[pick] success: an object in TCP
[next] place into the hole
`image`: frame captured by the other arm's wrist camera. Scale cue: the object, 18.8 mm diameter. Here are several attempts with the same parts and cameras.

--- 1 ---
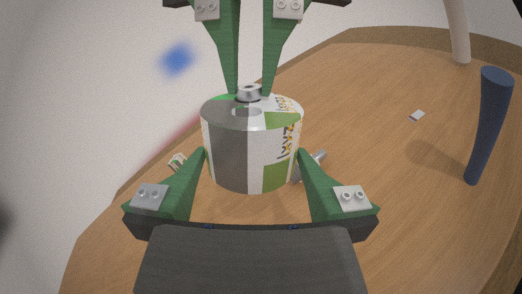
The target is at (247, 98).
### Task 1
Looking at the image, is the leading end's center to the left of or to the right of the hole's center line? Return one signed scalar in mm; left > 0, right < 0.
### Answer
-2.2
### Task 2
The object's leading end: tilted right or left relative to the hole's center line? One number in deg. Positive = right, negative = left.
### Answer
7
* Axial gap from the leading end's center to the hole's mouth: 1.3 mm

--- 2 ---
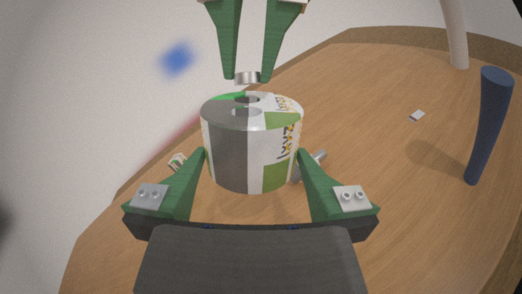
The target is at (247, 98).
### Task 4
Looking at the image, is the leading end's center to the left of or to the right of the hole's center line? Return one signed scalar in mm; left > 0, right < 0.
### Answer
-0.5
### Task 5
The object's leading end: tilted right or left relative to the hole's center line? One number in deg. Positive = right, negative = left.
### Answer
6
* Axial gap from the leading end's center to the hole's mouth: 12.0 mm

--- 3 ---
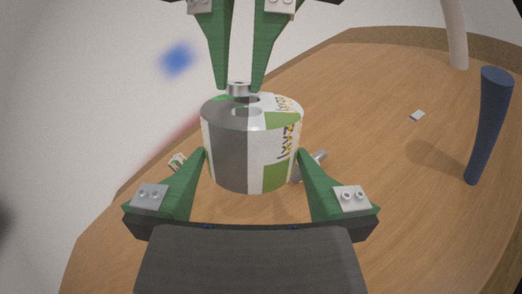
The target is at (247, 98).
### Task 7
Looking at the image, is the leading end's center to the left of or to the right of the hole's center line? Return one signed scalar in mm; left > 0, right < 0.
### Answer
6.2
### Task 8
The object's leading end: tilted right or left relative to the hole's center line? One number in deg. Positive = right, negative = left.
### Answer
-3
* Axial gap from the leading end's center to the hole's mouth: 4.7 mm

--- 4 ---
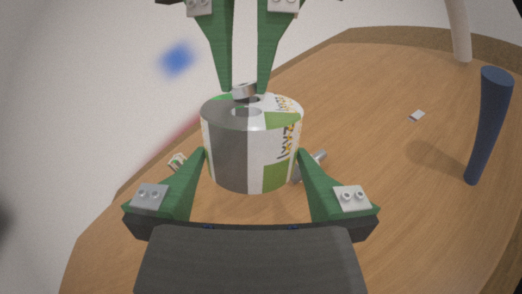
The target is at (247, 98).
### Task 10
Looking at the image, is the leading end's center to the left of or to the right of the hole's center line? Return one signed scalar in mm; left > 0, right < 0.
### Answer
0.8
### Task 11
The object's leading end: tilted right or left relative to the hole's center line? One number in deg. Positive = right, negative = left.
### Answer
15
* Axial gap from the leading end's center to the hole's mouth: 4.3 mm

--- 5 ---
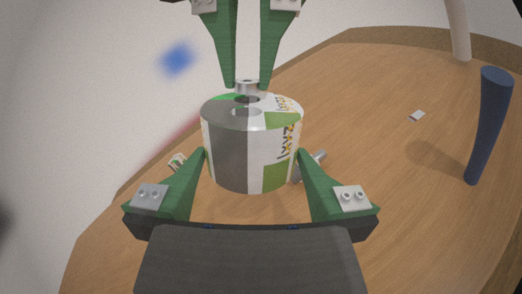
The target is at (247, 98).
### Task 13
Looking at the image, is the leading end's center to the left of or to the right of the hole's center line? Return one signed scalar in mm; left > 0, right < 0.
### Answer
0.0
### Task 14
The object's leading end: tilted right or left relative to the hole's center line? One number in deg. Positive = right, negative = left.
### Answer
0
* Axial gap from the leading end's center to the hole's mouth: 6.0 mm

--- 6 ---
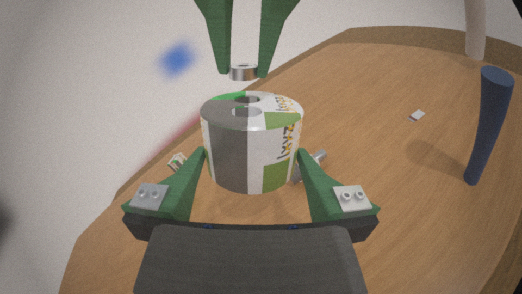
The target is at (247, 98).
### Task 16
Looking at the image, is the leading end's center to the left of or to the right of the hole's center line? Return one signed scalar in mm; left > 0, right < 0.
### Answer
2.4
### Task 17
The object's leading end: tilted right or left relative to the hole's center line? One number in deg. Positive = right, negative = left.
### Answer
1
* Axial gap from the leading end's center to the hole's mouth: 18.6 mm

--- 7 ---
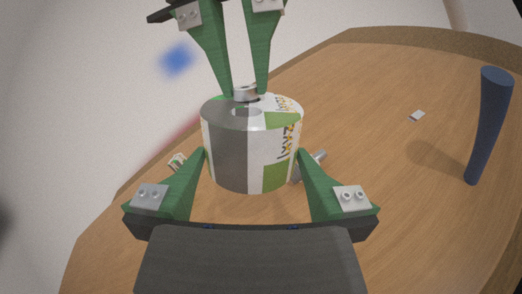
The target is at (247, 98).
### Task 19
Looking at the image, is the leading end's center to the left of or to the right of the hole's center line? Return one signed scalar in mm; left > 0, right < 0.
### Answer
0.3
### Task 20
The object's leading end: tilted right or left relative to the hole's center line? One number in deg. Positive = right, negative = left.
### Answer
9
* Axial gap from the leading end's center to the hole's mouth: 1.7 mm

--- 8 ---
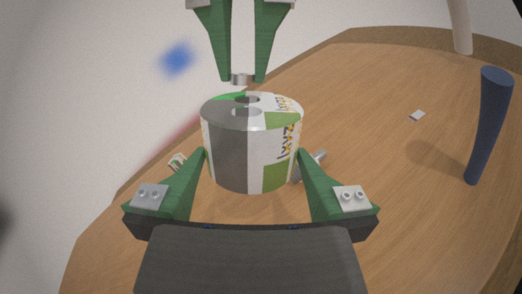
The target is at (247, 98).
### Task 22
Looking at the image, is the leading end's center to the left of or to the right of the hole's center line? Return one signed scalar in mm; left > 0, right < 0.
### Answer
3.1
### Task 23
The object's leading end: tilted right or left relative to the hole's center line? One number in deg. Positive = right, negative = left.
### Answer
-2
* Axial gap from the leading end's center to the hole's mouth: 10.8 mm
